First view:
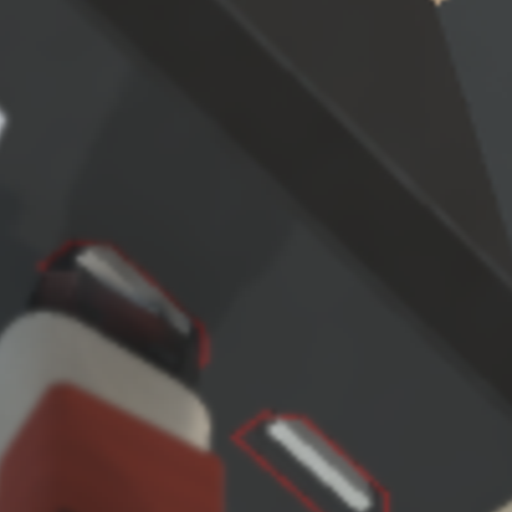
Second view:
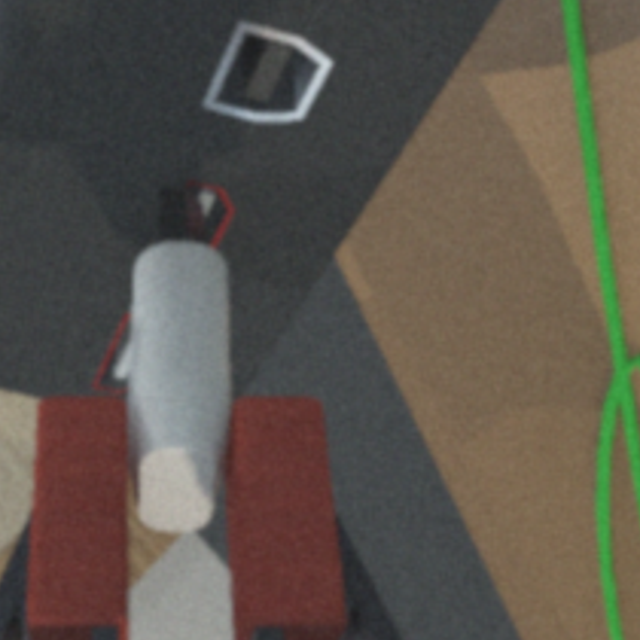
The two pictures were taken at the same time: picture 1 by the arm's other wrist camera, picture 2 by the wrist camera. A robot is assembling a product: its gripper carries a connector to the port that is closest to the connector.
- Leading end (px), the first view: x=121, y=322
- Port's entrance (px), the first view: x=133, y=306
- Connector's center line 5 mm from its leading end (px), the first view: x=109, y=360
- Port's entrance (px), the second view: x=190, y=237
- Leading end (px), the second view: x=179, y=241
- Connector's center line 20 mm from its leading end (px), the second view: x=177, y=386
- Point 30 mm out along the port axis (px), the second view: x=181, y=488
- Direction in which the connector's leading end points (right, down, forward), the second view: [0.04, -0.76, 0.65]
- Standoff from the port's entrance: 1.0 mm
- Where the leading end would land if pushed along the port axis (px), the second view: x=180, y=234
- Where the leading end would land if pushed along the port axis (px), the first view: x=122, y=314
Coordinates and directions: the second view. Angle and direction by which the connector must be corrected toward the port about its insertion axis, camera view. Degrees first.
16° clockwise
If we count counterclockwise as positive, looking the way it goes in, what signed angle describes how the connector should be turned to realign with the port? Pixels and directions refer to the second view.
-16°
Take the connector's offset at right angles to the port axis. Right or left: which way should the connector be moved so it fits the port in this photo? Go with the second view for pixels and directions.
right
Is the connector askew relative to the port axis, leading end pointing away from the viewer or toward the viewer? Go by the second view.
Away
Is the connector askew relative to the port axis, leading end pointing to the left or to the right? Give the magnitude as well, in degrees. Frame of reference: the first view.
Right, 6°
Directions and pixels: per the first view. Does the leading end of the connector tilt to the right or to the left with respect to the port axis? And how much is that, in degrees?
Right, 6°
